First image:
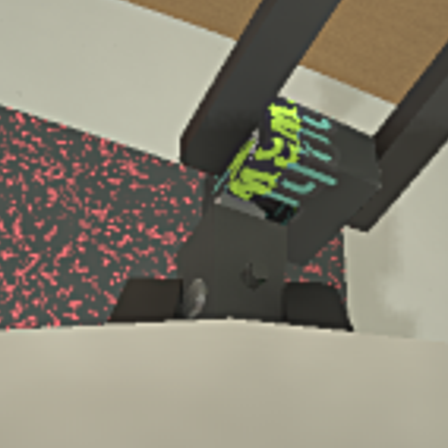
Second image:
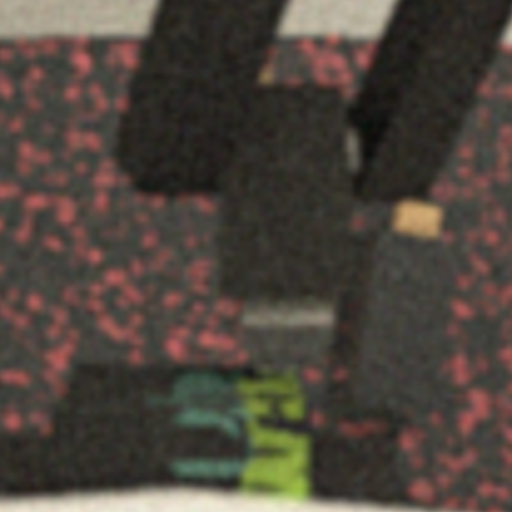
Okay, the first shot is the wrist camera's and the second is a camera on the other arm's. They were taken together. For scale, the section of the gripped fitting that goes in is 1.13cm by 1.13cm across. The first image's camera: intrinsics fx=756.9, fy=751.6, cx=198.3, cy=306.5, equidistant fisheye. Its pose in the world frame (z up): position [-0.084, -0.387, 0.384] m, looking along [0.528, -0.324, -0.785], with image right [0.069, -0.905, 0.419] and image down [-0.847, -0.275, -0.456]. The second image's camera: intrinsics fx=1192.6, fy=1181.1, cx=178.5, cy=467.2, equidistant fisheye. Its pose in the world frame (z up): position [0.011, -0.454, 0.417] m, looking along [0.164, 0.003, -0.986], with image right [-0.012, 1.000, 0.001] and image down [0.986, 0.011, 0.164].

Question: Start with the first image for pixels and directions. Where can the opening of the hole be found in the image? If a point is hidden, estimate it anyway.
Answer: (264, 216)
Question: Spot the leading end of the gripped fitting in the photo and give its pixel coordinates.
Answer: (230, 207)
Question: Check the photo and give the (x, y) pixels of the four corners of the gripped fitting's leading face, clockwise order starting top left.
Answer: (222, 192), (253, 202), (237, 222), (207, 212)
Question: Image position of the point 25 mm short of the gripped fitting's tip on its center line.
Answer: (230, 300)
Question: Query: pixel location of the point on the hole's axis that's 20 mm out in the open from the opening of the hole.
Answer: (265, 285)
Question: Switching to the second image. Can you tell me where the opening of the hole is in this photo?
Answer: (213, 376)
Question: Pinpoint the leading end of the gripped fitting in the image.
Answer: (283, 367)
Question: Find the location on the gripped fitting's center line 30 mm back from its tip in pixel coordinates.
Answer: (280, 133)
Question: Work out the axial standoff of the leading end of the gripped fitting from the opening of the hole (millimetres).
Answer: 1.3 mm
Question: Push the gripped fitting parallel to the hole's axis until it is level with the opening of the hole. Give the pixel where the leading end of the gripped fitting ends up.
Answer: (282, 377)
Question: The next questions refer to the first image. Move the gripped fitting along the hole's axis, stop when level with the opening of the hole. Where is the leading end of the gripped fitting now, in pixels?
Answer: (230, 203)
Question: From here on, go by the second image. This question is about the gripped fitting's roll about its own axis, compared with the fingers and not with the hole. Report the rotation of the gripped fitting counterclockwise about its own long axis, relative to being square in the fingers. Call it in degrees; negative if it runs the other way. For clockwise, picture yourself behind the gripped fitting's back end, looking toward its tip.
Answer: -26
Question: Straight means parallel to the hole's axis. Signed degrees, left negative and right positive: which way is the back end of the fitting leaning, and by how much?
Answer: -2°
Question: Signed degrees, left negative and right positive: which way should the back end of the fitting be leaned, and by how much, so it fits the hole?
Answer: +2°
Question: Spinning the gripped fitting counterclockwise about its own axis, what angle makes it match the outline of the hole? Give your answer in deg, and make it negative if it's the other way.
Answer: 0
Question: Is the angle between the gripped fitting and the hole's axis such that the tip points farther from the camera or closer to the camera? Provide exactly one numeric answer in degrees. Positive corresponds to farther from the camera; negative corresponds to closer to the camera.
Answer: -1
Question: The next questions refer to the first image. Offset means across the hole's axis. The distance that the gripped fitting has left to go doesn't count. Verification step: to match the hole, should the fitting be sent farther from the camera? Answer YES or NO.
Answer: YES
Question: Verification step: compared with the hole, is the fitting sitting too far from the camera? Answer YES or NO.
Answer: NO
